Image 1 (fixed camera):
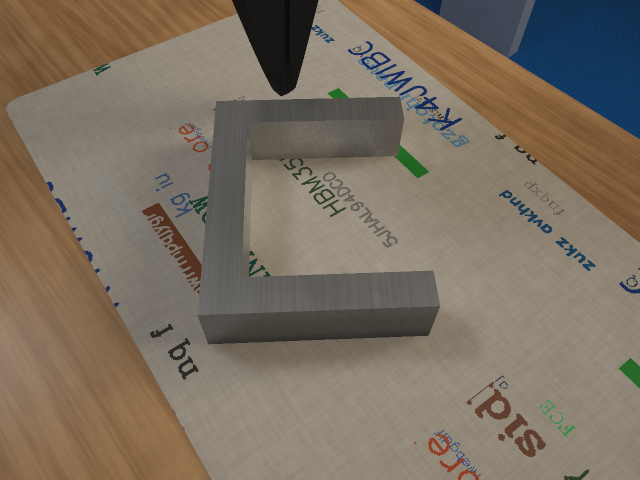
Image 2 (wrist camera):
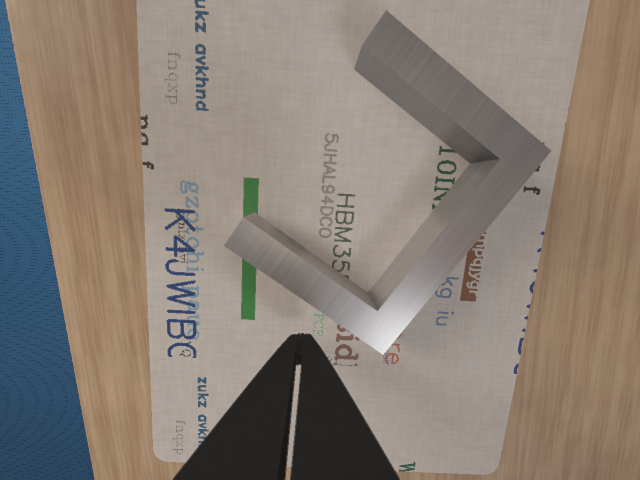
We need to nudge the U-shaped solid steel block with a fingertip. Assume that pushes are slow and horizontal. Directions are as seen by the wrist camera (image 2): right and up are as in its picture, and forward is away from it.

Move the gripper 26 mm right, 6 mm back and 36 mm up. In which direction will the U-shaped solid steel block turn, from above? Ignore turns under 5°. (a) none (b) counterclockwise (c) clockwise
a

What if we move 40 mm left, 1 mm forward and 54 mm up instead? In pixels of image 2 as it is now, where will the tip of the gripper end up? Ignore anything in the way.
(224, 235)

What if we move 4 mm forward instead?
(301, 336)
